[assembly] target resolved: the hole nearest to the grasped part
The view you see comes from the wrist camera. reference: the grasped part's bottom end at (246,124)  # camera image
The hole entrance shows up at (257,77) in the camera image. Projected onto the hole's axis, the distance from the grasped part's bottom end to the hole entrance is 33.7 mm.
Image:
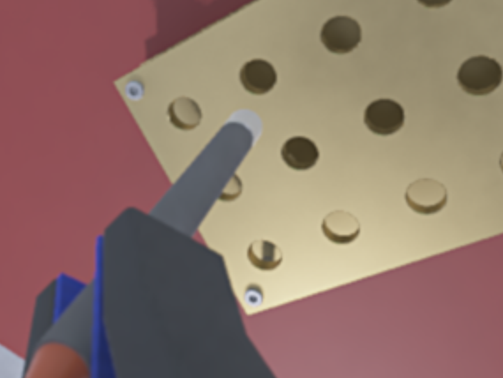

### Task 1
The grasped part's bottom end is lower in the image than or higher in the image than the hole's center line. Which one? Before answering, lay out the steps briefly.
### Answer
Leading end at (246,124), hole at (257,77)
Gap along the axis ≈ 33.7 mm
Pushed straight in, it lands at (270,90)
Its miss has a component of 12.1 px down in the image
Scale that way ≈ 3.28 px/mm
Offset = 12.1 / 3.28 = 3.7 mm
Answer: lower
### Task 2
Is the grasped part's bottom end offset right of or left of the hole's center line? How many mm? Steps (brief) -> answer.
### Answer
Leading end at (246,124), hole at (257,77)
Gap along the axis ≈ 33.7 mm
Pushed straight in, it lands at (270,90)
Its miss has a component of 13.7 px right
Scale that way ≈ 3.39 px/mm
Offset = 13.7 / 3.39 = 4.0 mm
Answer: 4.0 mm right
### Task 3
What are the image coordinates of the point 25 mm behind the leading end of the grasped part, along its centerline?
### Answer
(220,158)
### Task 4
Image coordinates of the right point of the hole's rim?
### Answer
(275,78)
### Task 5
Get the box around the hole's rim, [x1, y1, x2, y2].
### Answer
[240, 59, 275, 94]
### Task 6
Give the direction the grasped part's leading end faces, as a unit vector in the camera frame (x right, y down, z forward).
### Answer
[0.37, -0.32, 0.87]
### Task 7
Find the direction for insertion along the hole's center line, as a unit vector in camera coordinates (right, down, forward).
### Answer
[0.36, -0.32, 0.88]
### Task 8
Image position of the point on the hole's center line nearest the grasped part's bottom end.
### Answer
(231,109)
